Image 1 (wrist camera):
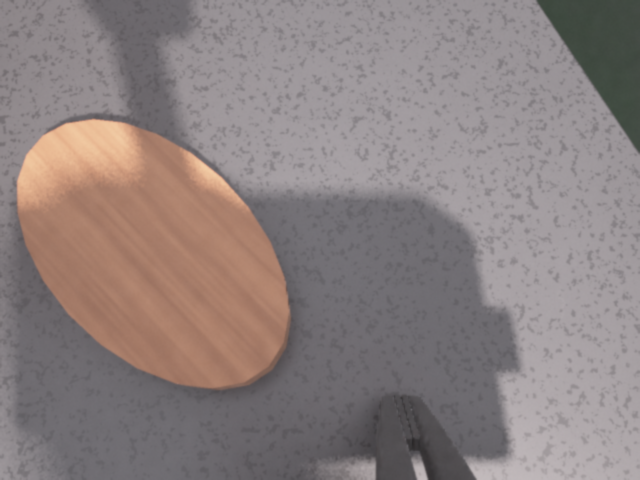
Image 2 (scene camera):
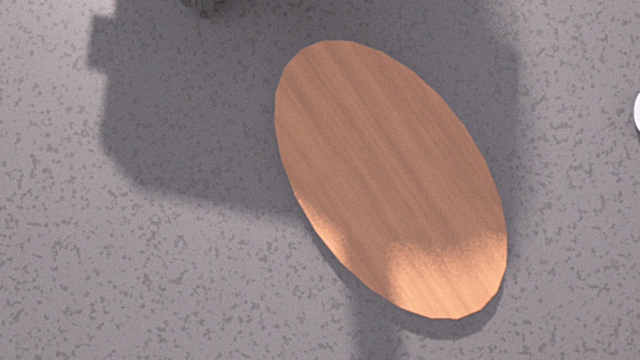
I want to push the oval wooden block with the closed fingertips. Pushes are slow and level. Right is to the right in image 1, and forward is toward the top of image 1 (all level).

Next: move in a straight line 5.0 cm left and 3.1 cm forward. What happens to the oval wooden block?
It slides along with almost no turn.

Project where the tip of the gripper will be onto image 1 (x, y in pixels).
(239, 301)

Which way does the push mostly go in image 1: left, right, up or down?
left
